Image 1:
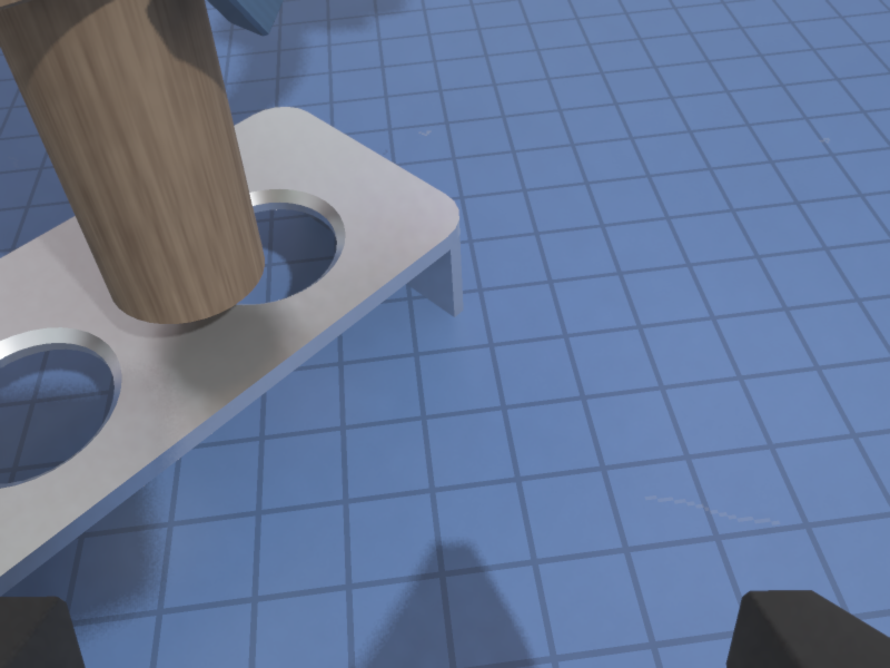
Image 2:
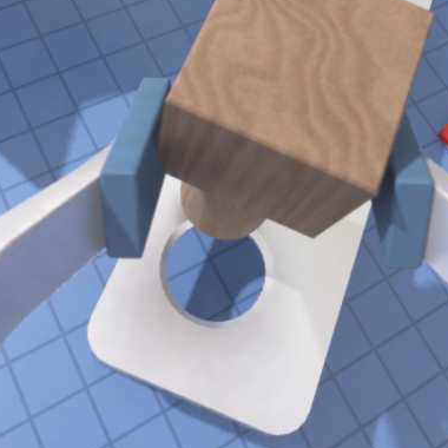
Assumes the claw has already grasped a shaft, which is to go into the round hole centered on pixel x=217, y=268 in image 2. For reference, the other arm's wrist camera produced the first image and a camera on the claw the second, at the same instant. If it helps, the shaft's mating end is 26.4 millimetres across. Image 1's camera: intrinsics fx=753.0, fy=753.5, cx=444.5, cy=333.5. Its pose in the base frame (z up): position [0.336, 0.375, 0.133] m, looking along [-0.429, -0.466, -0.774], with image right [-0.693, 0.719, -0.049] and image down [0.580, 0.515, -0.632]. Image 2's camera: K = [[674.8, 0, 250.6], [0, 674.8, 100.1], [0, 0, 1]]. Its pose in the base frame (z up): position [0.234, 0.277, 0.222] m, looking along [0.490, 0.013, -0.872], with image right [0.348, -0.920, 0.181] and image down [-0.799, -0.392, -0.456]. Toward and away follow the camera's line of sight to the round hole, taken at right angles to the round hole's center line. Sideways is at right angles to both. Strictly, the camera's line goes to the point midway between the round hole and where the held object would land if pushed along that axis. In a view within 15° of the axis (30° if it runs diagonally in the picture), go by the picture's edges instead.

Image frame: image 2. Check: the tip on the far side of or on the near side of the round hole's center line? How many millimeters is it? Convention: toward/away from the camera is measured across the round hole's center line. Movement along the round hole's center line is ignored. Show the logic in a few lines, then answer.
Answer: Image 2: tip at (226, 193), round hole at (217, 268)
Image 1: tip at (188, 270), round hole at (263, 243)
Let g be the gap along the axis, d the offset away from image 2's camera, and s the offset to the right in image 2
s ≈ -7.3 mm
In image 2 it looks 19.0 mm out along the axis: 0.27 g + 0.96 d + 0.07 s = 19.0
In image 1 it looks -1.0 mm out along the axis: 0.75 g - 0.24 d + 0.62 s = -1.0
Solving: g = 10.3 mm, d = 17.4 mm
Answer: far side, 17.4 mm
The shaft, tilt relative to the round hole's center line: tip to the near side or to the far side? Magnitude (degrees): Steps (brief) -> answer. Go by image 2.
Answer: If it were straight, the shaft would be seen about 21° from end-on
It's seen about 16° from end-on
Its top leans 21 - 16 = 5° to the near side, so its tip points to the far side
Answer: far side, 5°
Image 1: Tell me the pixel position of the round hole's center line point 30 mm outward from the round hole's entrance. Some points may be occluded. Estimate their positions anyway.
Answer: (220, 113)
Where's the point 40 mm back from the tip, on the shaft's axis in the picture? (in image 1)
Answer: (113, 47)
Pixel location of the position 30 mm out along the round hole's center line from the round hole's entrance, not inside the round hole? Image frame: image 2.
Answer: (234, 239)
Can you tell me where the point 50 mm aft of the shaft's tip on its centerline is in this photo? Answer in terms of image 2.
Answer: (259, 137)
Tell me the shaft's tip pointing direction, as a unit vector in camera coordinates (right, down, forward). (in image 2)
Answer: [-0.18, 0.37, 0.91]
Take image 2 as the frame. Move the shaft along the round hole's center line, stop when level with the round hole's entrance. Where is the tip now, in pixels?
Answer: (221, 204)
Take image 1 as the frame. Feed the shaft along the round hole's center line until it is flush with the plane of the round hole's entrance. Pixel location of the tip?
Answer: (205, 309)
